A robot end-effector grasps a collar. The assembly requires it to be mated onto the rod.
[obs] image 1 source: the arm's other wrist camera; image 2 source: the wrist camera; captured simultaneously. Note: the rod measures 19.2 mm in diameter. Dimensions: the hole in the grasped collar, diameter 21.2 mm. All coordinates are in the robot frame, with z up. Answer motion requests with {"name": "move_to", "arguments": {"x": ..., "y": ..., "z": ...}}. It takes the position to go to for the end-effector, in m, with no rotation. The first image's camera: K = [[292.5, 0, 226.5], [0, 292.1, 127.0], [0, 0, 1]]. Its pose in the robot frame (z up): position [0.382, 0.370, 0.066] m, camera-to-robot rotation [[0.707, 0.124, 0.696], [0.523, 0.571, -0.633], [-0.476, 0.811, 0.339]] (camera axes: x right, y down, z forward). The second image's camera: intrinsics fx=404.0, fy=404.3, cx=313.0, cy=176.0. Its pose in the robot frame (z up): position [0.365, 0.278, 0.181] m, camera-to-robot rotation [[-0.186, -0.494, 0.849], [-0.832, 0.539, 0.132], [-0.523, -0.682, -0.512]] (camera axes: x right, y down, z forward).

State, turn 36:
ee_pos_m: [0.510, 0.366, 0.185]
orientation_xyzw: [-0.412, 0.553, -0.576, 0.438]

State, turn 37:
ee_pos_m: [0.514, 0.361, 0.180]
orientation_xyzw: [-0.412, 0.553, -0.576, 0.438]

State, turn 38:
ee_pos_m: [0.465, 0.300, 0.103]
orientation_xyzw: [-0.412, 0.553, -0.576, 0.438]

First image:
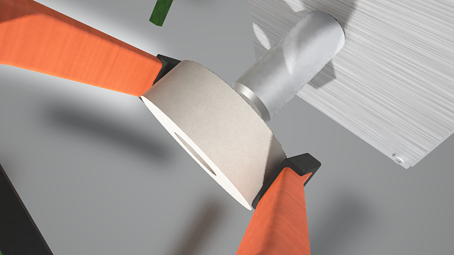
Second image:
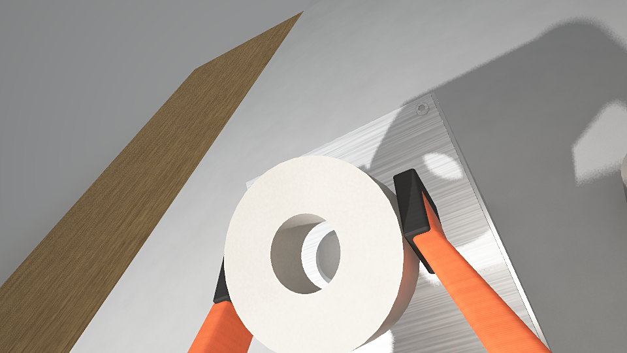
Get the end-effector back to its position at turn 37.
{"name": "move_to", "arguments": {"x": 0.514, "y": 0.361, "z": 0.180}}
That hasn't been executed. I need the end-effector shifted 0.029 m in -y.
{"name": "move_to", "arguments": {"x": 0.465, "y": 0.271, "z": 0.103}}
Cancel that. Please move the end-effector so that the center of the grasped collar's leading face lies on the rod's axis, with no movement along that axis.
{"name": "move_to", "arguments": {"x": 0.465, "y": 0.301, "z": 0.103}}
